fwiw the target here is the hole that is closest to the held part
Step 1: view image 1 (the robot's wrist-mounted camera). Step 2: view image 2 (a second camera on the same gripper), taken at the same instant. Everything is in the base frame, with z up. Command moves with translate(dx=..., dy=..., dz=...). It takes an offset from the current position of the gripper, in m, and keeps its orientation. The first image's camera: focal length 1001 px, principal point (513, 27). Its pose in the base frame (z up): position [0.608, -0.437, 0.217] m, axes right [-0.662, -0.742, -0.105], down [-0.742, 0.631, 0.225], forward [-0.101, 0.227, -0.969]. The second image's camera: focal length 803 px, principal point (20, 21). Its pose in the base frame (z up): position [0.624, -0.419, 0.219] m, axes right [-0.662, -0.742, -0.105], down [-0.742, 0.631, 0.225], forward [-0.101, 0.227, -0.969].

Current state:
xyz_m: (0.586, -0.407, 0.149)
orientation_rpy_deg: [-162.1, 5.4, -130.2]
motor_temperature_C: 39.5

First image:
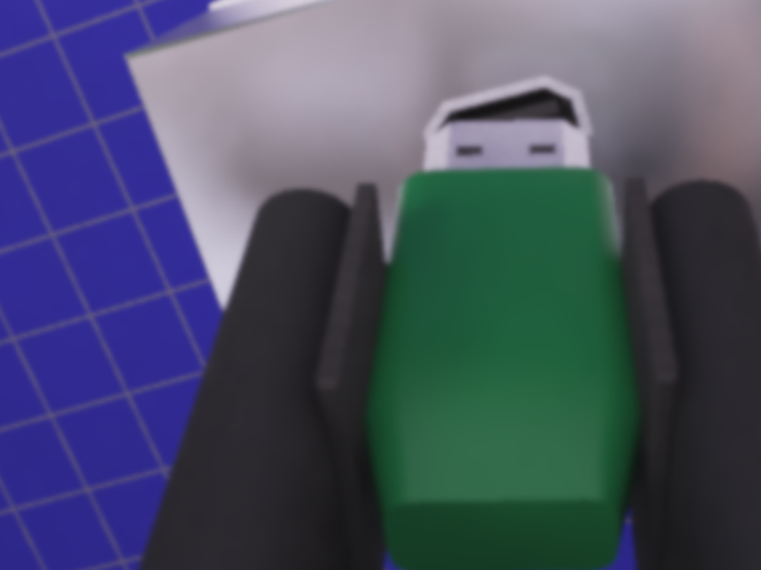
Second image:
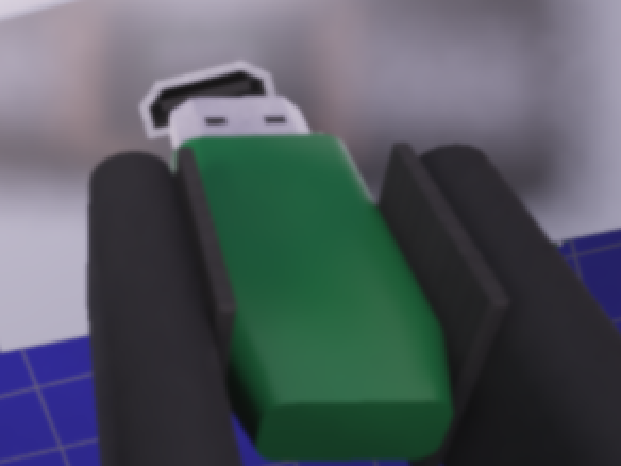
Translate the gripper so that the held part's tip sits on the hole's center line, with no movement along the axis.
translate(dx=-0.001, dy=0.003, dz=0.000)
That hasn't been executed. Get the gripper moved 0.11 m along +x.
translate(dx=0.110, dy=0.000, dz=0.000)
